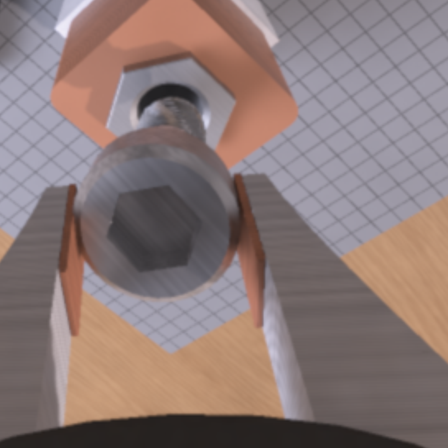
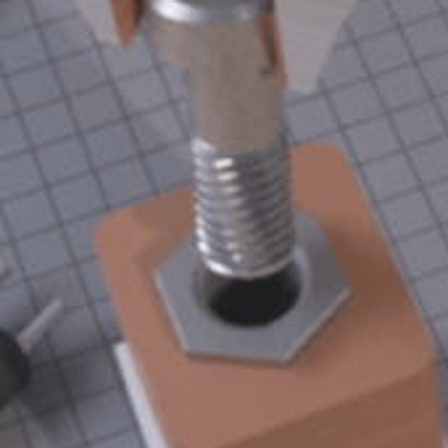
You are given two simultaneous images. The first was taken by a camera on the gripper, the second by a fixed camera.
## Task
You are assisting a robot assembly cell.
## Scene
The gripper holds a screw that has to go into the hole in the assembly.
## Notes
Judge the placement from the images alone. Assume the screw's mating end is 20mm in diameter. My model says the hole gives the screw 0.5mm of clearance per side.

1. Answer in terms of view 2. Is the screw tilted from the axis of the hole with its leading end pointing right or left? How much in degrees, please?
5° left
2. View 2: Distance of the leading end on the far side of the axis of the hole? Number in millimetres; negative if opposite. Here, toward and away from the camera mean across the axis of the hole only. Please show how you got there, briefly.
View 2: leading end at (249, 249), hole at (251, 279)
View 1: leading end at (172, 128), hole at (170, 115)
Let g be the gap along the axis, d the offset away from view 2's camera, and s the offset to the right in view 2
s ≈ 0.9 mm
In view 2 it looks 6.1 mm out along the axis: 0.53 g + 0.84 d = 6.1
In view 1 it looks 4.1 mm out along the axis: 0.54 g - 0.73 d - 0.42 s = 4.1
Solving: g = 9.8 mm, d = 1.1 mm
=> 1.1
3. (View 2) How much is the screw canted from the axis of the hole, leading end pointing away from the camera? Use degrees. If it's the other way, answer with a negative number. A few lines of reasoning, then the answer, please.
Leading end at (249, 249)
50 mm back along its center line: (229, 48)
If it were straight, that would be at (218, 109)
The difference has a component of 66.2 px away from the camera
At about 4.2 px/mm, that's 66.2 / 4.2 = 15.8 mm
Its tail end leans asin(15.8 / 50) = 18° that way, so its leading end points toward the camera
=> -18
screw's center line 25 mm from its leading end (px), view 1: (167, 155)
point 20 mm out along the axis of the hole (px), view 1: (173, 153)
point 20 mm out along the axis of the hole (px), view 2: (239, 228)
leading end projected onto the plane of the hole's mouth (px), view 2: (255, 274)
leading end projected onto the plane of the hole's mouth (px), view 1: (170, 111)
